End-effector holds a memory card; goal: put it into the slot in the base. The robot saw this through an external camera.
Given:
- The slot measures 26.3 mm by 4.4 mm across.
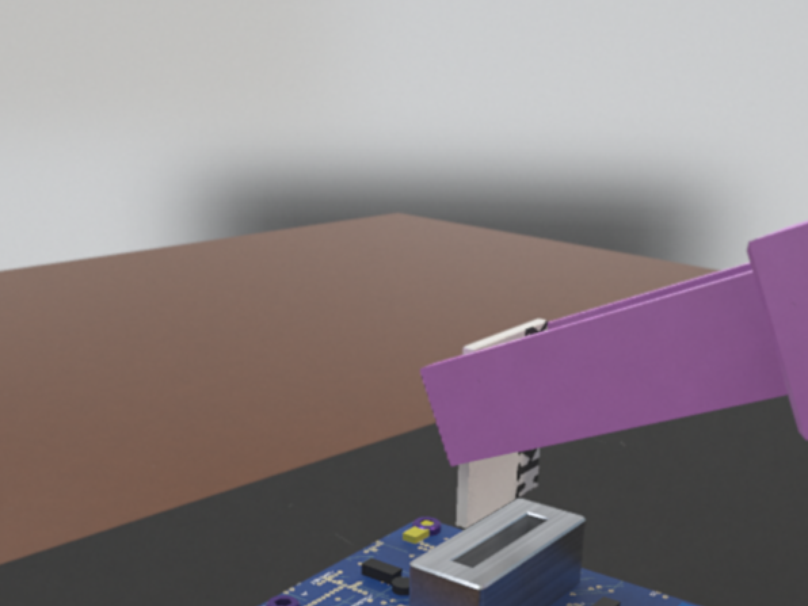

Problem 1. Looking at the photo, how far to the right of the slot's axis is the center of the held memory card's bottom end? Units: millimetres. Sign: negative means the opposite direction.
-0.9

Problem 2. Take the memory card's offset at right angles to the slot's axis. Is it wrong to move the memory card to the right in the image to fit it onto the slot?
No

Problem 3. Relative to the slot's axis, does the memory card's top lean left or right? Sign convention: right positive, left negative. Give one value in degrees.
0

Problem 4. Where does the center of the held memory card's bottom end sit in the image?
x=498, y=505

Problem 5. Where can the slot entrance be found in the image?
x=501, y=538

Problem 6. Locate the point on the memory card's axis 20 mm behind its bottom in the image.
x=504, y=399

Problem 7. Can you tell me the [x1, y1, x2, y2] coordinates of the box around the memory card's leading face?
[456, 484, 537, 528]

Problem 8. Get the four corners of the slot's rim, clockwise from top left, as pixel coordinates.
x=450, y=560, x=528, y=512, x=548, y=518, x=472, y=567

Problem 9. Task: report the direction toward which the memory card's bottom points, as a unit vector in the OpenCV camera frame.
[-0.01, 0.93, 0.36]

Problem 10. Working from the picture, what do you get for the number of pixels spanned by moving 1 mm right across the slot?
5.5

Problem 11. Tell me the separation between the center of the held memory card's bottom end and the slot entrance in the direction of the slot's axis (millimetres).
6.8

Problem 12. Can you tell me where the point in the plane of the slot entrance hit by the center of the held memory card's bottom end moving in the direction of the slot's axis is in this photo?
x=496, y=539
